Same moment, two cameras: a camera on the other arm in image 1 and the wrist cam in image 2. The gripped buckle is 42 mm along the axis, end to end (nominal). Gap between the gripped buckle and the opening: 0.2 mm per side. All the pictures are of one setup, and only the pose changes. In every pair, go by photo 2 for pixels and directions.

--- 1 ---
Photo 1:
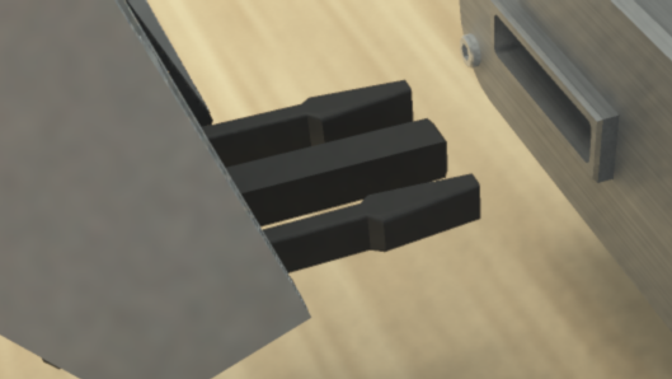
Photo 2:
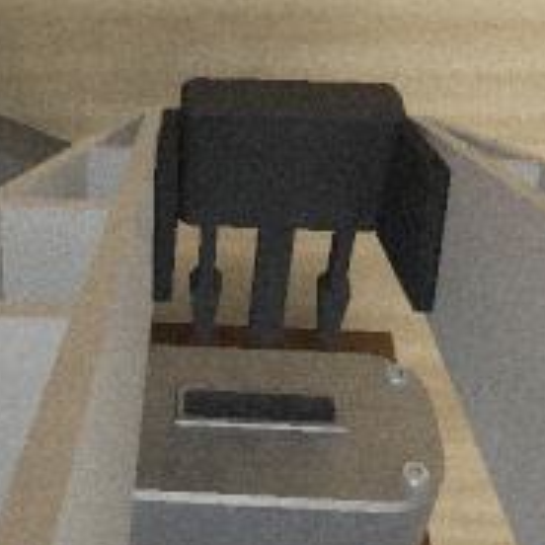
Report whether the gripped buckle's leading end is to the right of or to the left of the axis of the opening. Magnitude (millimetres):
left, 1 mm
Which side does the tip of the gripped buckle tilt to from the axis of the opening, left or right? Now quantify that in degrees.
0.0°
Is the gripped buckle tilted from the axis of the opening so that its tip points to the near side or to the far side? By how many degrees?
0.0°
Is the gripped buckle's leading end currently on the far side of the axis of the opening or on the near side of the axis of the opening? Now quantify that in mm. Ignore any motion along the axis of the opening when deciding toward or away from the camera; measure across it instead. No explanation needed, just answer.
far side, 4 mm
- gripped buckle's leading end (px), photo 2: (264, 333)
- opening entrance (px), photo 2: (259, 405)

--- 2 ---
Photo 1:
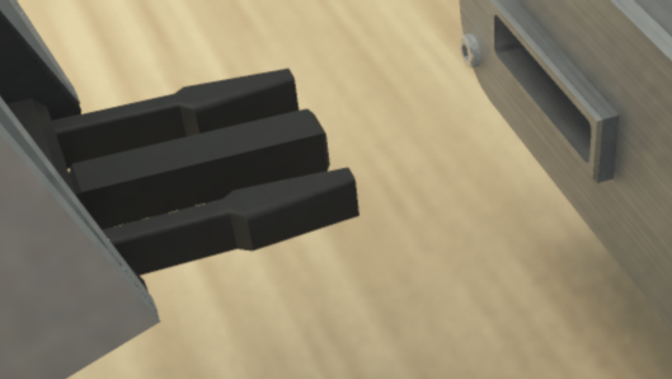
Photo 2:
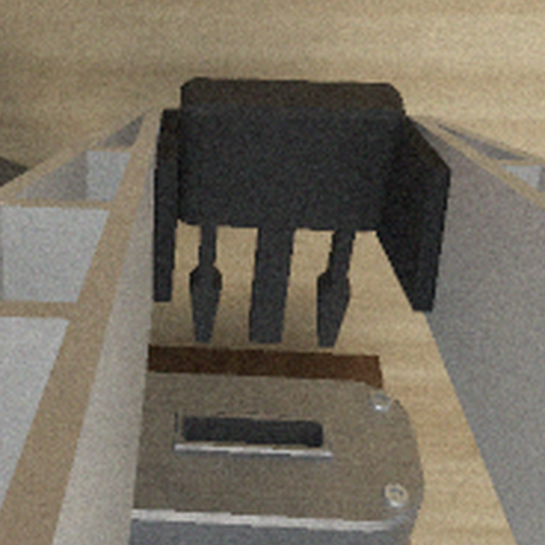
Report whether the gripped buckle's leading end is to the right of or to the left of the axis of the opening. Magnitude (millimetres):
0 mm
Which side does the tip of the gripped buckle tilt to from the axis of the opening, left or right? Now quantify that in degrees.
0.0°
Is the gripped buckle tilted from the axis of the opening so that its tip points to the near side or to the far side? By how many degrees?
0.0°
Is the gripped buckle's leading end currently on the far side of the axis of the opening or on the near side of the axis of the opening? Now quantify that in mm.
0 mm
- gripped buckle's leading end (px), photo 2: (264, 333)
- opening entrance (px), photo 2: (252, 431)

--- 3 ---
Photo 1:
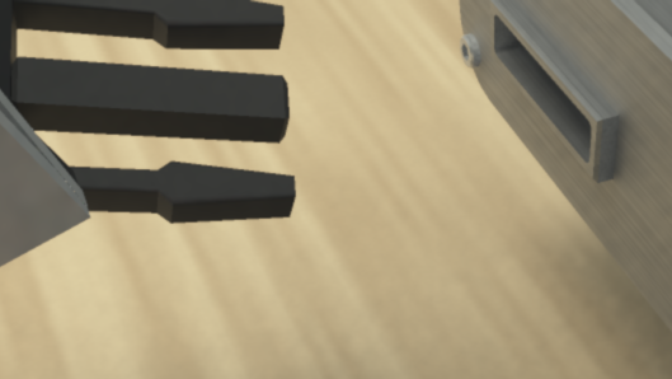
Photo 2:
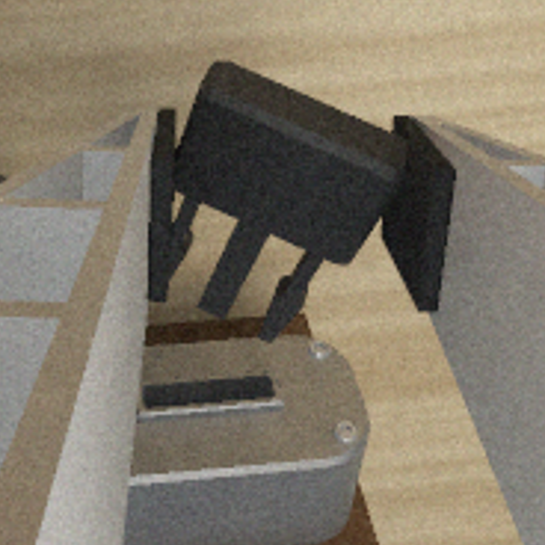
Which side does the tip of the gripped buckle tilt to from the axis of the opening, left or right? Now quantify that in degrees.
left, 13.4°
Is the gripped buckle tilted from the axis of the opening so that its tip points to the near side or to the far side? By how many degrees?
far side, 10.0°
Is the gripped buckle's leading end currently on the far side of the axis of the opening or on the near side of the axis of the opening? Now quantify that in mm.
near side, 5 mm
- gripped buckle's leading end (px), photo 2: (214, 304)
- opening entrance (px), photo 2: (208, 391)

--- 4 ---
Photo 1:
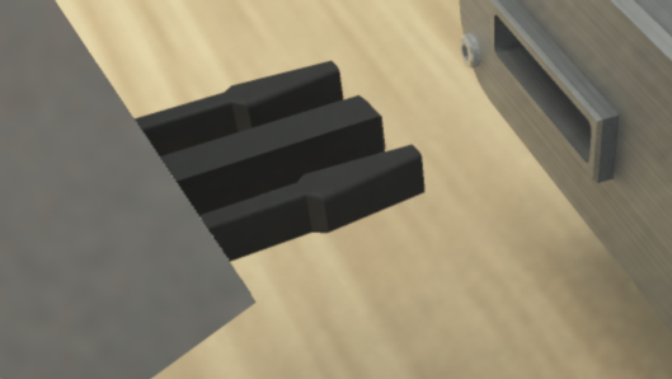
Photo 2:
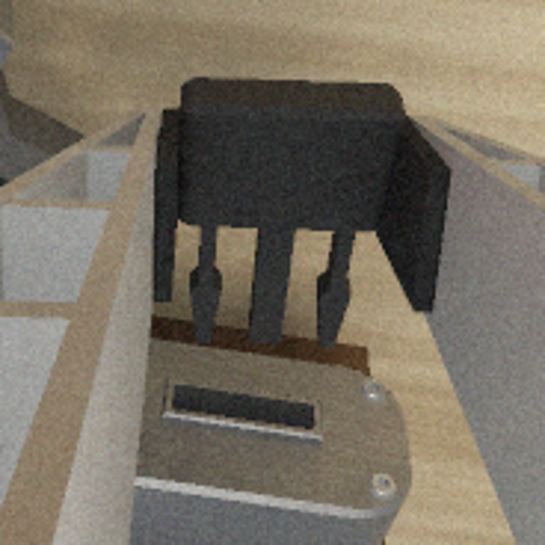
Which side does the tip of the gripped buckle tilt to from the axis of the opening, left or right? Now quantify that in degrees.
right, 5.9°
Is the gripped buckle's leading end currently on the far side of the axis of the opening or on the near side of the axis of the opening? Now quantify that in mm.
0 mm
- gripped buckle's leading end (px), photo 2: (264, 333)
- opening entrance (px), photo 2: (243, 406)
